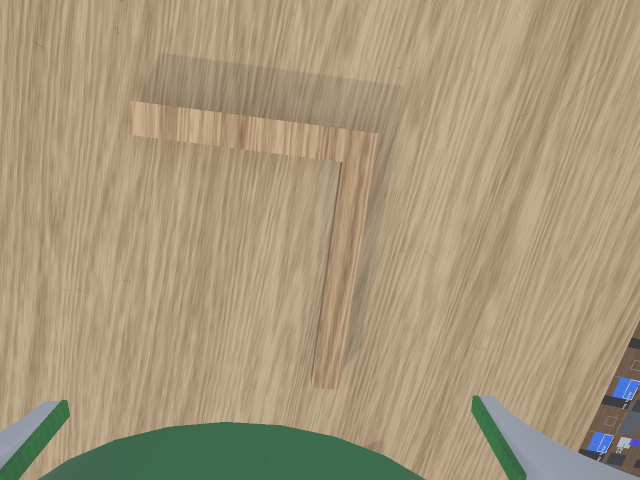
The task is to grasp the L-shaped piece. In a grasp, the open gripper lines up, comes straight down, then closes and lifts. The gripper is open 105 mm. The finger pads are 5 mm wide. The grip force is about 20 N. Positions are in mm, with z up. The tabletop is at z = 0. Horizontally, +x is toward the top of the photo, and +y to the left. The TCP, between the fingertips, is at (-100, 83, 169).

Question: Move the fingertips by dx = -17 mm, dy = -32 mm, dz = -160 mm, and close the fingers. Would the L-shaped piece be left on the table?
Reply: No.

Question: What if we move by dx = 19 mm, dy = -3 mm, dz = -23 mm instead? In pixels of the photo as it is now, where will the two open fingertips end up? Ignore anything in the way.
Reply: (110, 302) and (458, 300)

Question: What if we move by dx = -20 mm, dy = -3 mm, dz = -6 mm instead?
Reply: (102, 454) and (467, 449)

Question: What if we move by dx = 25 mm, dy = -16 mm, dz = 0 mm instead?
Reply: (118, 319) and (542, 316)

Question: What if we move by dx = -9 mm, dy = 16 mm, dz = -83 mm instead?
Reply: (136, 306) and (369, 304)

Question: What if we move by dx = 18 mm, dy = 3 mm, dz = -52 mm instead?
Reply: (131, 273) and (417, 272)

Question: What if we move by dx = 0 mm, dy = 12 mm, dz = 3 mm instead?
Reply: (15, 414) and (428, 410)

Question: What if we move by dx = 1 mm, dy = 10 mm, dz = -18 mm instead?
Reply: (68, 365) and (417, 362)
